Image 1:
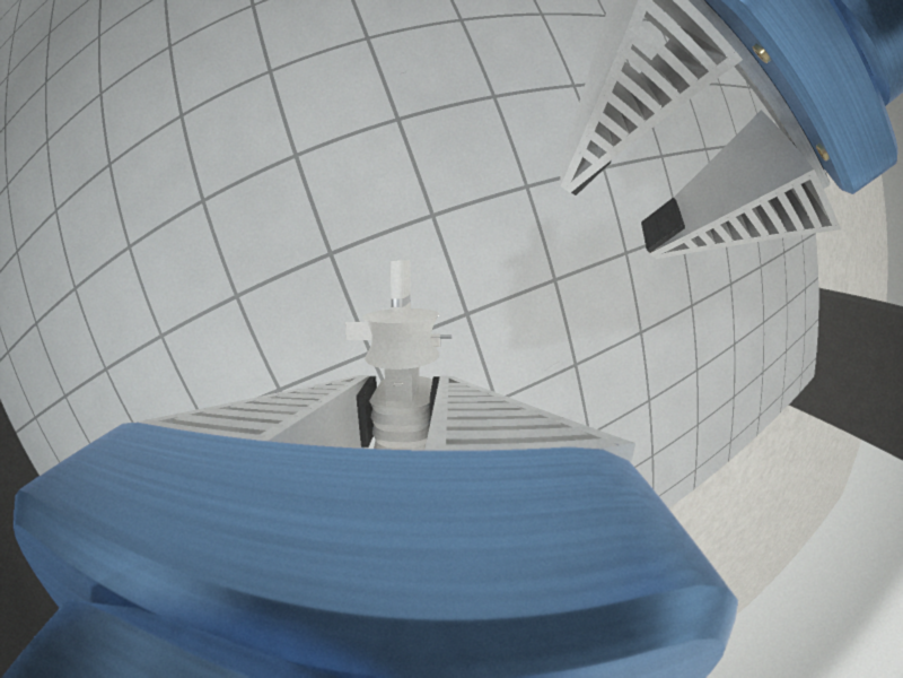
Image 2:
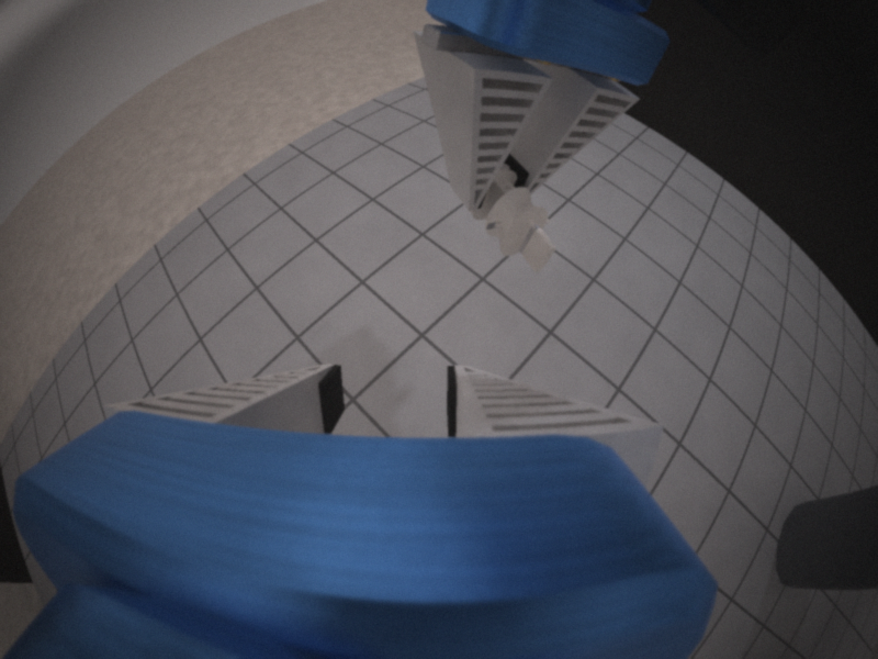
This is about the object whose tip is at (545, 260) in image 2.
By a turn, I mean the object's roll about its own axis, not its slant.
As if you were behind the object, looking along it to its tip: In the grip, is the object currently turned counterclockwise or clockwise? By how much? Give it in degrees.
1° counterclockwise
